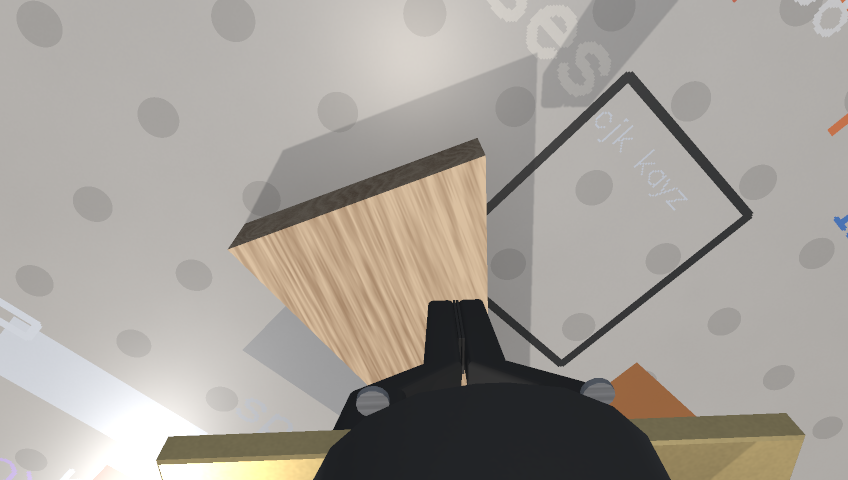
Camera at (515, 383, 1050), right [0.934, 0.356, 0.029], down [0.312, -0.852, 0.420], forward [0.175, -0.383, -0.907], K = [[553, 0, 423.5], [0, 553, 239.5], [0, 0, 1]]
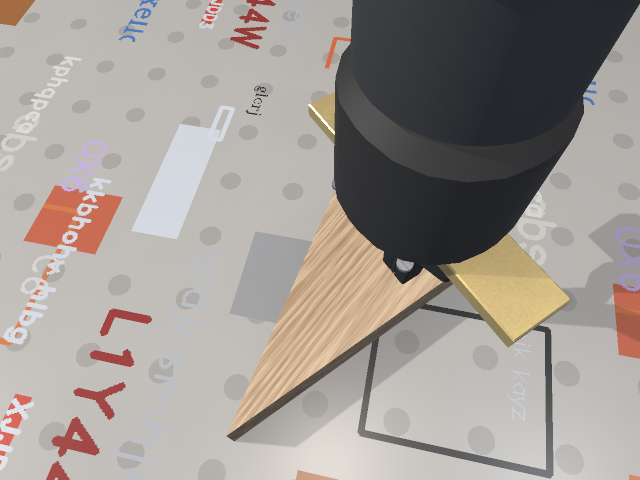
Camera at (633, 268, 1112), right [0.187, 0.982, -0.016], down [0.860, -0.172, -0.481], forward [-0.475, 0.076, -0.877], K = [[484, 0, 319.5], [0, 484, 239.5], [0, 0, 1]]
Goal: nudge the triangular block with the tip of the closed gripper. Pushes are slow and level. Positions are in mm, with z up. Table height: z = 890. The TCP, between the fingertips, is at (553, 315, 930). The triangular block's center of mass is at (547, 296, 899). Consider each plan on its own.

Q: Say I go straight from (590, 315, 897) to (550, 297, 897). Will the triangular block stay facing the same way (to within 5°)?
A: Yes

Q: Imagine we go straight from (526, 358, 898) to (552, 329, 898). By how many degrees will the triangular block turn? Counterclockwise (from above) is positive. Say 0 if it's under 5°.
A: -18

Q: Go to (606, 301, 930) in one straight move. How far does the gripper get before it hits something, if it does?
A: All the way

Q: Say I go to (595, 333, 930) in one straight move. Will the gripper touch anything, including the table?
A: No.

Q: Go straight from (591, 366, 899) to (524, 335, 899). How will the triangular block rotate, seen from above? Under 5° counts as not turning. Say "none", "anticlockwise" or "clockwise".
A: anticlockwise

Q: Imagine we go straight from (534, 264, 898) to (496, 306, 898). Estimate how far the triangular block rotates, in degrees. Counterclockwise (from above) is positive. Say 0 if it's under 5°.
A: -11

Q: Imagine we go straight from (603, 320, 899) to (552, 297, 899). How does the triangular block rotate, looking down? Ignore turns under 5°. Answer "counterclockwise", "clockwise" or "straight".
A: straight

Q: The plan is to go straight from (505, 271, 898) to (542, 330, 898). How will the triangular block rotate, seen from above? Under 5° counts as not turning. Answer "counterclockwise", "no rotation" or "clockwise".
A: clockwise

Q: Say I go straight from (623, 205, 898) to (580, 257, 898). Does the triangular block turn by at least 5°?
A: No.

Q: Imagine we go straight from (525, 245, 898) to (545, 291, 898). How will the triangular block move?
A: It slides along with almost no turn.

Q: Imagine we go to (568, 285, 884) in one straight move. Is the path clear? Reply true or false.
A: false

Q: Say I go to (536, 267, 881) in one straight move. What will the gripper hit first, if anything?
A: The triangular block

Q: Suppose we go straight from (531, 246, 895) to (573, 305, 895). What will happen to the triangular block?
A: It slides, and turns counterclockwise by about 50° (seen from above).

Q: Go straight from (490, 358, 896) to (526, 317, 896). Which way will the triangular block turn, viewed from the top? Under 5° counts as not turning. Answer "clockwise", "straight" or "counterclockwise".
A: straight

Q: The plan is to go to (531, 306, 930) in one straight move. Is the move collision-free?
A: Yes.
